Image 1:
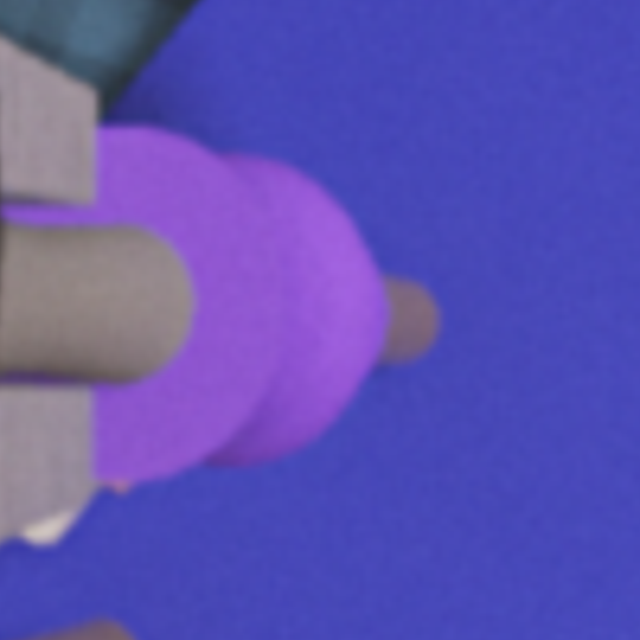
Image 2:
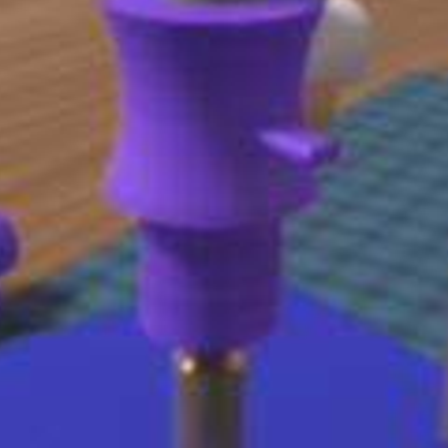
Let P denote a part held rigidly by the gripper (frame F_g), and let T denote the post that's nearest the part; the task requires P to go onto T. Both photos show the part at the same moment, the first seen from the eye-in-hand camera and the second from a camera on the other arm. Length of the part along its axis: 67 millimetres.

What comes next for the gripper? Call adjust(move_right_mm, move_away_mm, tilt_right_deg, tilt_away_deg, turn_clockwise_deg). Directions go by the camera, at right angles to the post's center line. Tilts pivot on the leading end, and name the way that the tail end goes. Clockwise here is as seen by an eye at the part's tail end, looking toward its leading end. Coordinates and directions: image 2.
adjust(0.0, 0.0, 0, 0, 0)
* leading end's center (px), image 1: (294, 314)
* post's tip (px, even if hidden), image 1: (306, 315)
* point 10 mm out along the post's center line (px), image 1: (267, 313)
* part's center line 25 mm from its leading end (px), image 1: (184, 308)
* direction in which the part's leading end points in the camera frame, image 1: [0.23, -0.01, 0.97]
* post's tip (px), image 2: (209, 345)
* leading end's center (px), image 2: (209, 321)
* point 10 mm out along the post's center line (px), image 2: (210, 266)
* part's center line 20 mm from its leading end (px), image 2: (211, 154)
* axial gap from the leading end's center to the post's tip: 3.1 mm
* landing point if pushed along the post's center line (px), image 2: (209, 345)
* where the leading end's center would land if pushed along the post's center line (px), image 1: (306, 315)
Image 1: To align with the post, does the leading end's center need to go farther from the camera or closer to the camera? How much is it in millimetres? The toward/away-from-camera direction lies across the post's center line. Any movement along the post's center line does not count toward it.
0.0 mm
